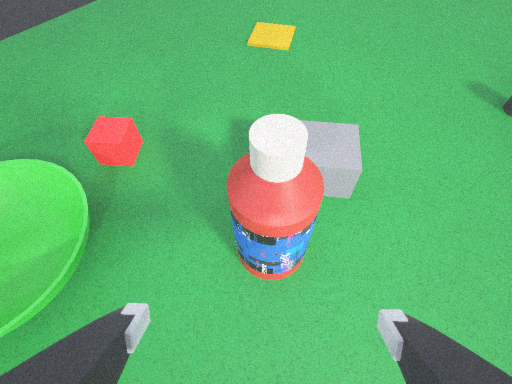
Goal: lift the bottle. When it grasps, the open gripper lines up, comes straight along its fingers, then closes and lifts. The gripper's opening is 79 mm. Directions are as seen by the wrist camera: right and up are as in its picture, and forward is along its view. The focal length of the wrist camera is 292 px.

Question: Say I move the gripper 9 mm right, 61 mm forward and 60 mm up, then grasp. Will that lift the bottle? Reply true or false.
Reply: true

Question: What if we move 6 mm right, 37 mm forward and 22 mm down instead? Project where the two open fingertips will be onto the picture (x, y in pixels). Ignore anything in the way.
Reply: [191, 326] and [358, 331]

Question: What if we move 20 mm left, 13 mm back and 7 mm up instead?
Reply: [68, 308] and [327, 314]
